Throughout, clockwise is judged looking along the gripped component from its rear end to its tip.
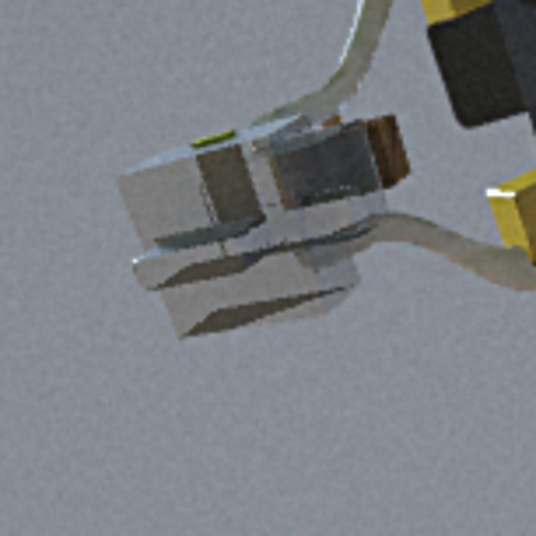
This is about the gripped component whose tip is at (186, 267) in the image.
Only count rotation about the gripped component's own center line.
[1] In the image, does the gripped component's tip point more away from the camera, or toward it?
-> Toward
